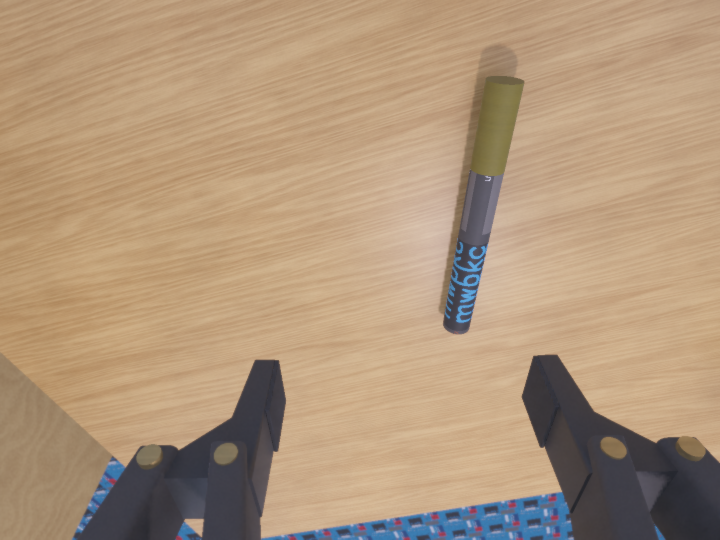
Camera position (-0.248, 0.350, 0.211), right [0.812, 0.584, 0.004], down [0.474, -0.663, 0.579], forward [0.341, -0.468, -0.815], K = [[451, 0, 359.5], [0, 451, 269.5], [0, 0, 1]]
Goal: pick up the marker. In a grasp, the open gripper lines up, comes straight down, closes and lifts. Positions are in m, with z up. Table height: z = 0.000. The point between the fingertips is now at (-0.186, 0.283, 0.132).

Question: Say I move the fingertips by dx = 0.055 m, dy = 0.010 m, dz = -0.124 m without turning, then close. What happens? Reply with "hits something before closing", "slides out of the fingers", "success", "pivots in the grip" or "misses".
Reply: success

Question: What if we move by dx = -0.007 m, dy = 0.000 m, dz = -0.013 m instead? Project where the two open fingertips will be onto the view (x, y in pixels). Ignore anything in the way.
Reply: (265, 333) and (493, 329)

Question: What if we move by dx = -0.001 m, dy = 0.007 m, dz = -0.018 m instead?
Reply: (302, 317) and (526, 313)

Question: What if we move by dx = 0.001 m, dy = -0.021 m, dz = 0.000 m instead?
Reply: (247, 421) and (472, 417)

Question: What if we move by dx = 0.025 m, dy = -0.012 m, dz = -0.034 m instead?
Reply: (340, 352) and (519, 349)
